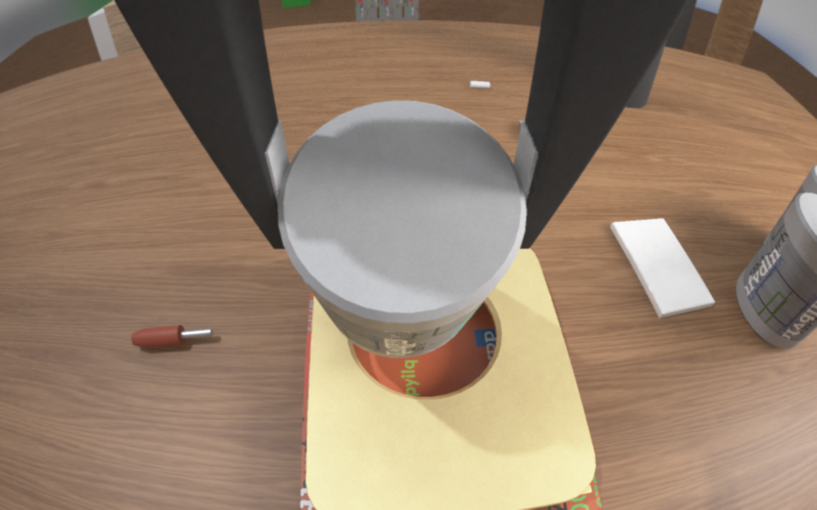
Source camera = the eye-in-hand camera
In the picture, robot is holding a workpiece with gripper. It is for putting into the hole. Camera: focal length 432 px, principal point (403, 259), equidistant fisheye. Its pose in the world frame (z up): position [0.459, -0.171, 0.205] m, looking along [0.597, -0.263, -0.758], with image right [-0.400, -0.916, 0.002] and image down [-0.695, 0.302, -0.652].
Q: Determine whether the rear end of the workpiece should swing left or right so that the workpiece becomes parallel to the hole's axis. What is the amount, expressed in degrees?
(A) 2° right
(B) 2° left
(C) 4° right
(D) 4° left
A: B
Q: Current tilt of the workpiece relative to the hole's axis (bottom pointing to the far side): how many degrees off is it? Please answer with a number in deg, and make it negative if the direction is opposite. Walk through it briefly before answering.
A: If it were straight, the workpiece would be seen about 38° from end-on
It's seen about 17° from end-on
Its rear end leans 38 - 17 = 21° to the near side, so its bottom points to the far side
So: 21
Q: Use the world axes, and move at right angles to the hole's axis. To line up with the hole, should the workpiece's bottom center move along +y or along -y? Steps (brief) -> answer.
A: Move right ≈ 11.7 mm, along [-0.44, -0.90, 0.00]
Move to the far side ≈ -8.7 mm, along [0.90, -0.44, 0.00]
y: 11.7 × -0.9 + -8.7 × -0.44 = -6.7 mm
So: -y
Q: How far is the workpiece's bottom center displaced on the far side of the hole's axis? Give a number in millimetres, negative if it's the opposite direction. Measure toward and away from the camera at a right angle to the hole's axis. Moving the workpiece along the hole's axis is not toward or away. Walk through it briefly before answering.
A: Bottom at (399, 281), hole at (424, 327)
Gap along the axis ≈ 22.1 mm
Pushed straight in, it lands at (399, 310)
Its miss has a component of 16.0 px to the far side
Scale that way ≈ 1.84 px/mm
Offset = 16.0 / 1.84 = 8.7 mm
So: 8.7
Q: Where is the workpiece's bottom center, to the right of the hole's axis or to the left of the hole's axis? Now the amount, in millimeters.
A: 11.7 mm left
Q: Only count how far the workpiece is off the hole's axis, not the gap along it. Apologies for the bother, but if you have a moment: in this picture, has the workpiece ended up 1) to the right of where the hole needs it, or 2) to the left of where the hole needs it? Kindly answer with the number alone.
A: 2
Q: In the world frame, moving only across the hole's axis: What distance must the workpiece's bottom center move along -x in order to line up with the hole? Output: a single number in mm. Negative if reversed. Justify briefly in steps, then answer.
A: Move right ≈ 11.7 mm, along [-0.44, -0.90, 0.00]
Move to the far side ≈ -8.7 mm, along [0.90, -0.44, 0.00]
x: 11.7 × -0.44 + -8.7 × 0.9 = -13.0 mm
So: 13.0
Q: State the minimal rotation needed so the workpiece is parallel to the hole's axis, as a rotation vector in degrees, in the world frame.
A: [8, 20, 0]
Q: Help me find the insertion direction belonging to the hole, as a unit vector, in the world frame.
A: [0.00, 0.00, -1.00]
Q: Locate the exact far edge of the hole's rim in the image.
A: (425, 270)
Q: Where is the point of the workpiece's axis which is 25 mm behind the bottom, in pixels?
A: (400, 261)
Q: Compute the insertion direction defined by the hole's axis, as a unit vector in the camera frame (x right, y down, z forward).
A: [0.00, 0.65, 0.76]
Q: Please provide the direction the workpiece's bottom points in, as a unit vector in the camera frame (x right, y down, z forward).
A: [-0.02, 0.33, 0.94]
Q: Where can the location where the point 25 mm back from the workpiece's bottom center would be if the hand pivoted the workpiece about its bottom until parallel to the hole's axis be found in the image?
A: (398, 240)
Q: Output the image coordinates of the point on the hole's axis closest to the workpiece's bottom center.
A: (427, 299)
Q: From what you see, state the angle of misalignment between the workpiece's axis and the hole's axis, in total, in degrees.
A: 21
